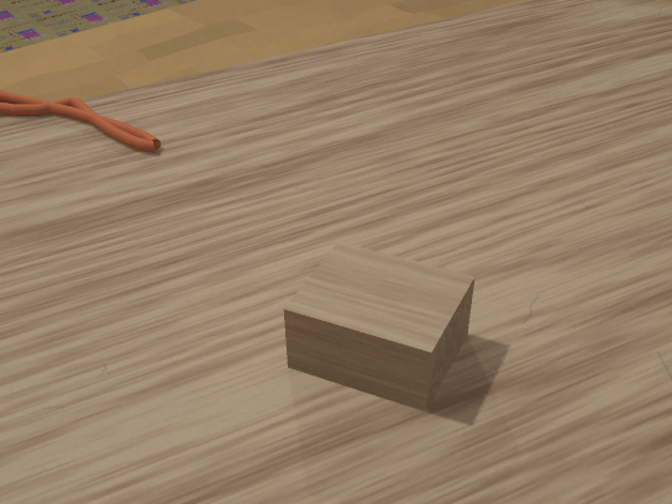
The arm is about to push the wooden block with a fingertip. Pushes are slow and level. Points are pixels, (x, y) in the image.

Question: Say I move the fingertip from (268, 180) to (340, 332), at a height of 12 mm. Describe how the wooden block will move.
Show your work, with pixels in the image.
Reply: In the image, it goes mostly down.
The center of mass is at (380, 322). Projected to the push's height, it's at (380, 309).
The push's line passes left of the center of mass.
Pushing down, left of the center of mass, turns it counterclockwise.
Answer: It slides, and turns counterclockwise by about 25° (seen from above).
